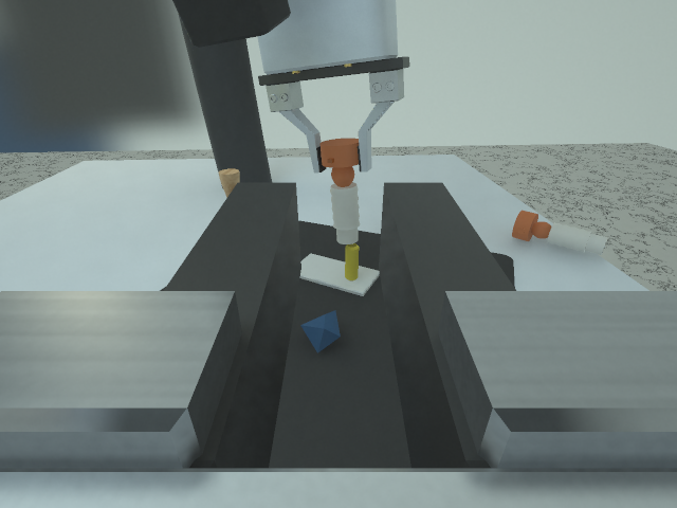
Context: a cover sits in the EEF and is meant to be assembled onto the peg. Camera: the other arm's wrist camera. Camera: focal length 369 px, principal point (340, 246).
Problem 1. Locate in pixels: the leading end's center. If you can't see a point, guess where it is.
(347, 240)

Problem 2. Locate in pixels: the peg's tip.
(352, 244)

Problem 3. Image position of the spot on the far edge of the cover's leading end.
(347, 236)

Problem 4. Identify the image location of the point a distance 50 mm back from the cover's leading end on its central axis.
(343, 176)

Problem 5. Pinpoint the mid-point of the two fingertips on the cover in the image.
(342, 170)

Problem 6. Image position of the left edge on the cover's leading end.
(337, 240)

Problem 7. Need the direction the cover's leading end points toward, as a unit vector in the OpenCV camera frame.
[0.08, 0.90, 0.43]

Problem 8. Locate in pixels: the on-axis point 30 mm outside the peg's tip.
(352, 208)

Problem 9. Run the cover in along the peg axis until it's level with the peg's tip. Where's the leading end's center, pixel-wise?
(347, 244)

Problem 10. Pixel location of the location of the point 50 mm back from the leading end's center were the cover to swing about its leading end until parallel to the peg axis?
(348, 177)

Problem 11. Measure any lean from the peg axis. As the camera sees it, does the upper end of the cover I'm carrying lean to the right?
No

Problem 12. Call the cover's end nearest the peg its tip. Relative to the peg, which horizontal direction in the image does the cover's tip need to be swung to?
Left
